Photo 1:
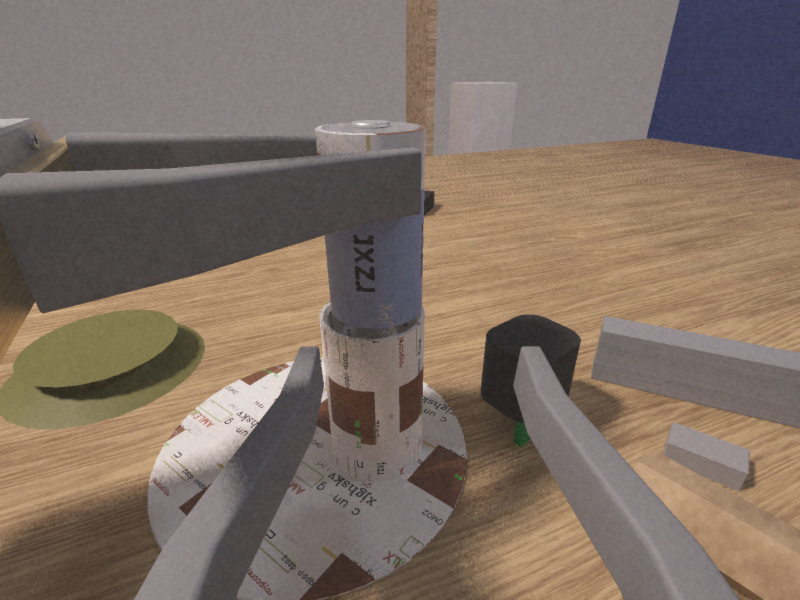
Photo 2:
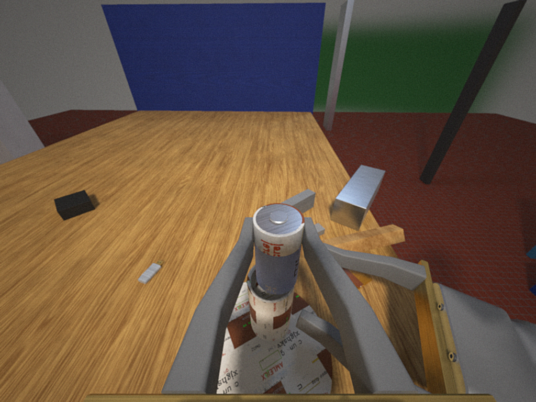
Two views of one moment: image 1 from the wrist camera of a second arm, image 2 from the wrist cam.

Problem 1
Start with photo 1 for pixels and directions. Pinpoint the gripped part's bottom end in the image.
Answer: [376, 306]
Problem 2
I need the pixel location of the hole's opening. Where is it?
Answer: [372, 312]
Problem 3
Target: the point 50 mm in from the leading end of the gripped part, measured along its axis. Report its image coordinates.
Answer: [372, 164]
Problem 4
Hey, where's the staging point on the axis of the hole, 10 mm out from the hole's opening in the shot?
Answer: [371, 288]
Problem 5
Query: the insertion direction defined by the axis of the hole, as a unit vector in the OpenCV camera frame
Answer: [0.01, 0.88, 0.47]
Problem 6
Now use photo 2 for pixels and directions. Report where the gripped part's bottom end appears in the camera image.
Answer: [276, 275]
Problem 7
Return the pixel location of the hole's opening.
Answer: [270, 279]
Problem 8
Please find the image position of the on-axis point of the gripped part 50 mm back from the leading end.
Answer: [278, 230]
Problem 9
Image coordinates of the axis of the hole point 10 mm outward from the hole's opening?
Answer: [271, 271]
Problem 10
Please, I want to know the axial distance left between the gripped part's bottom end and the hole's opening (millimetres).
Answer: 5 mm
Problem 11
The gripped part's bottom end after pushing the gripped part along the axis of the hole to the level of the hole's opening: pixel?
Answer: [276, 278]
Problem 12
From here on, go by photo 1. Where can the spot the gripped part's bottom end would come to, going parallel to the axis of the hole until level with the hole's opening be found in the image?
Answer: [377, 317]
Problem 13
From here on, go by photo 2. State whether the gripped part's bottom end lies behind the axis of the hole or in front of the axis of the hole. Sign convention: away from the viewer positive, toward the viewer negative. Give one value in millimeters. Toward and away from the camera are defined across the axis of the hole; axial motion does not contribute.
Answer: 0
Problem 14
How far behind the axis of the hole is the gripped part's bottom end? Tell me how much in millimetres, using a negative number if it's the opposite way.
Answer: 0
